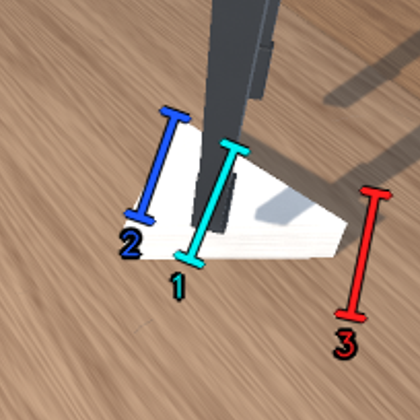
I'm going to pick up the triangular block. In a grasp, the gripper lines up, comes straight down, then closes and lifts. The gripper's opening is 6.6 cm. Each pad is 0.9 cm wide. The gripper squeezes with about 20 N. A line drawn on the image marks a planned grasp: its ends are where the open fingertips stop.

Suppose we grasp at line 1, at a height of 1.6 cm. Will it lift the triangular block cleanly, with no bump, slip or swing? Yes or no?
Yes
